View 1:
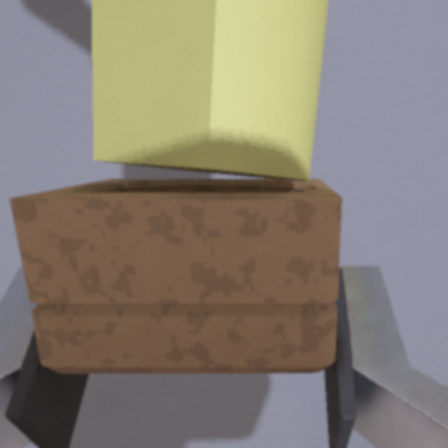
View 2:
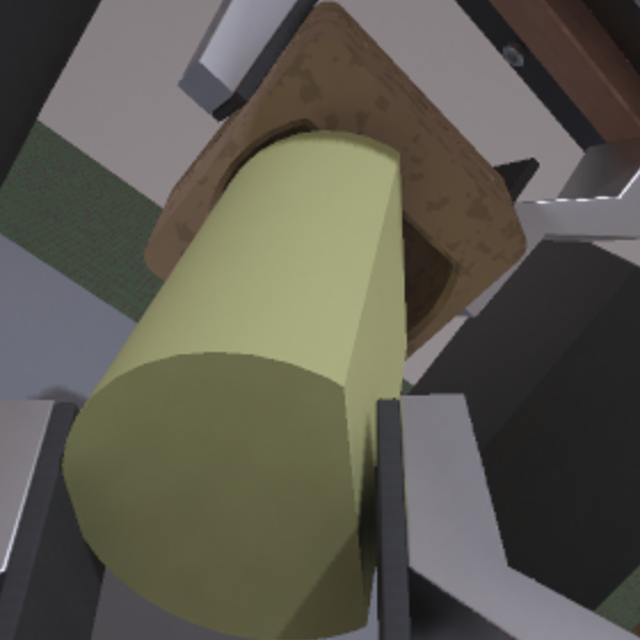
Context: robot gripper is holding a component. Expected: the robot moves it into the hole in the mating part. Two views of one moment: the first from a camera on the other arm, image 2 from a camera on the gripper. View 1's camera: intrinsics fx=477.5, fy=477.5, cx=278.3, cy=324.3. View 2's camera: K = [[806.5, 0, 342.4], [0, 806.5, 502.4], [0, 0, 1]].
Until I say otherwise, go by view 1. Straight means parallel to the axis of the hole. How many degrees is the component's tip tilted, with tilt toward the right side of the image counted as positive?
-6°

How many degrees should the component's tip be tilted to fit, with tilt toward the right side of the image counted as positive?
6°

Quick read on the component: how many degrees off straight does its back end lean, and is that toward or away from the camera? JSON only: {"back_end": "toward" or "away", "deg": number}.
{"back_end": "away", "deg": 4}

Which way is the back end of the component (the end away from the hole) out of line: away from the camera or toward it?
Away from the camera

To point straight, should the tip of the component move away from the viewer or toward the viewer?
away
